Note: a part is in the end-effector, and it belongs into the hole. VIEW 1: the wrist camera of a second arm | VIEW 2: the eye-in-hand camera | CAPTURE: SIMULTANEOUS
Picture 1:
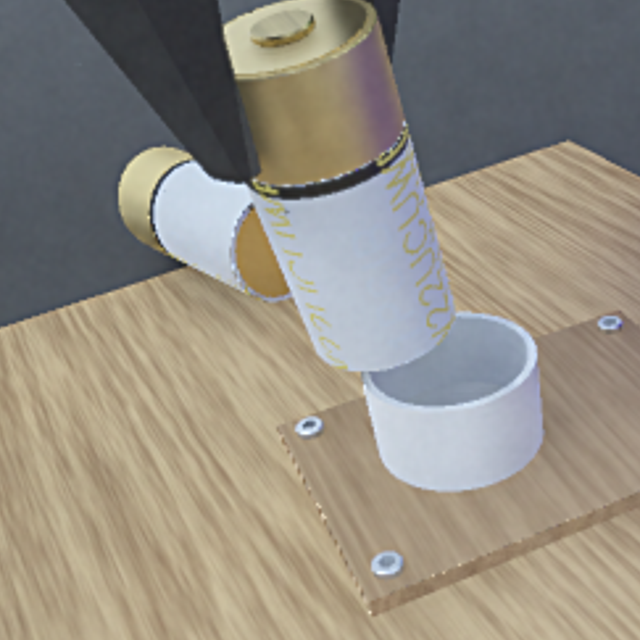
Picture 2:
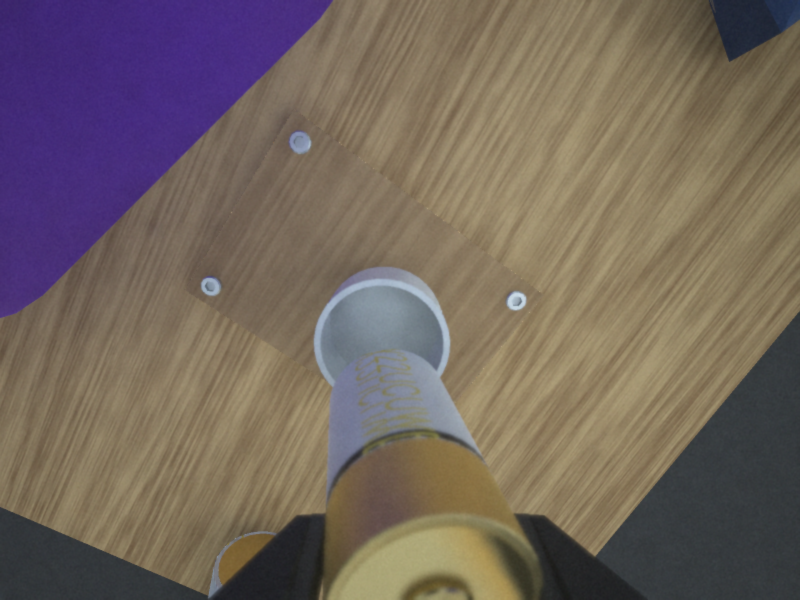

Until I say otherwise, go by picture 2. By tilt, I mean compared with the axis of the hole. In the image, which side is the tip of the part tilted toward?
Left
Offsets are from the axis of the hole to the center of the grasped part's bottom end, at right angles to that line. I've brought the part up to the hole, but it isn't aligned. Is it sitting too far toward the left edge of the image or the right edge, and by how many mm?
The right edge, 2.3 mm
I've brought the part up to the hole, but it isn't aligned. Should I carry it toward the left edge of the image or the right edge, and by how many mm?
The left edge, 2.3 mm
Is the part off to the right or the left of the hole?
It's off to the right.
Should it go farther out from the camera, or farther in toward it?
Farther in toward the camera, 11.4 mm.
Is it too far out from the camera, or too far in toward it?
Too far out from the camera, 11.4 mm.
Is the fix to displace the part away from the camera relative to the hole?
No
